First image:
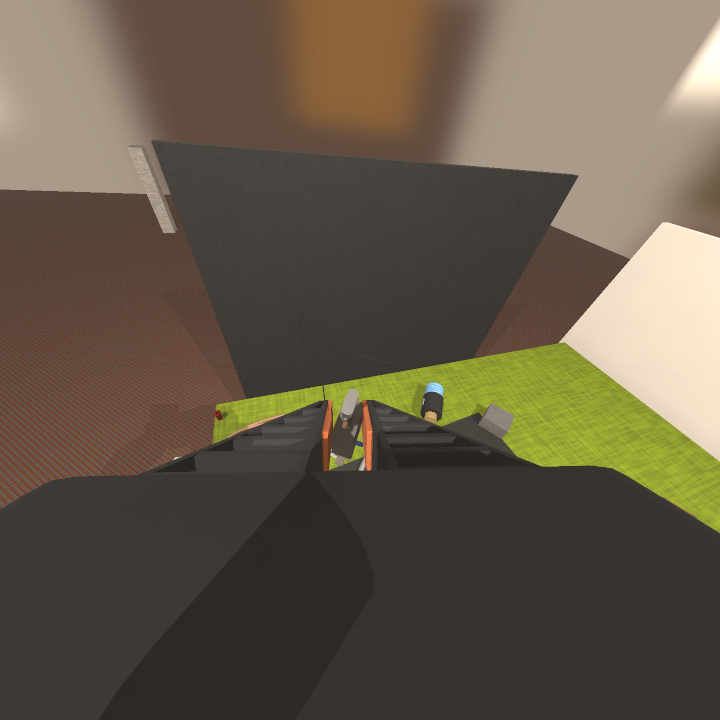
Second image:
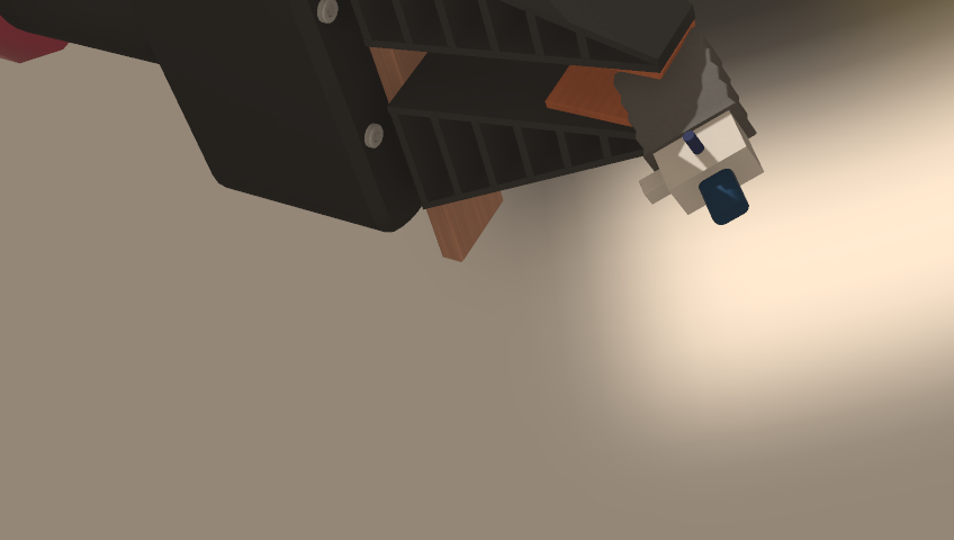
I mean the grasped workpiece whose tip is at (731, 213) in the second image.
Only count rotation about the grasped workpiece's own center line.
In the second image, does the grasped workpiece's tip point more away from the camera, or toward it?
toward
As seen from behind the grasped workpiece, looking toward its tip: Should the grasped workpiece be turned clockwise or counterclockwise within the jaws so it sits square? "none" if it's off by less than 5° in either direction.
counterclockwise
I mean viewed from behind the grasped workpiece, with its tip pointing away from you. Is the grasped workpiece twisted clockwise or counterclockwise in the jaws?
clockwise
